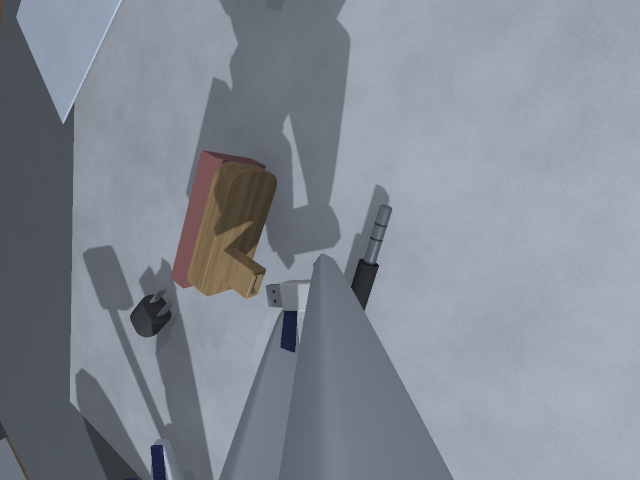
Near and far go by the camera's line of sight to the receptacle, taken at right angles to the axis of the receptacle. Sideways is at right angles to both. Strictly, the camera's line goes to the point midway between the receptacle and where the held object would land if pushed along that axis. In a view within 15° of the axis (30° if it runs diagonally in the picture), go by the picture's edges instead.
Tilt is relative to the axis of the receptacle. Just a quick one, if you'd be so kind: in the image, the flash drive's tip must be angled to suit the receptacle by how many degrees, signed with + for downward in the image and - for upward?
-26°

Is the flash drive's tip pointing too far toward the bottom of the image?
Yes

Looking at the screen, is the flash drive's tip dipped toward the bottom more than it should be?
Yes

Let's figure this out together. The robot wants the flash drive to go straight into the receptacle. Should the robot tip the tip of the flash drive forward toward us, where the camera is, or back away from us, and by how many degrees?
Forward toward us, 23 degrees.

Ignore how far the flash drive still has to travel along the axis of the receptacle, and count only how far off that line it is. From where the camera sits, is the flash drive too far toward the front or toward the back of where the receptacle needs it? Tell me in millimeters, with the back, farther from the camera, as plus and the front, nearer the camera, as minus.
+5 mm

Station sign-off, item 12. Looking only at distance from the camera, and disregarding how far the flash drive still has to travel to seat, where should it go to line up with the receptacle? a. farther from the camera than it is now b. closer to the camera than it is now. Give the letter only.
b
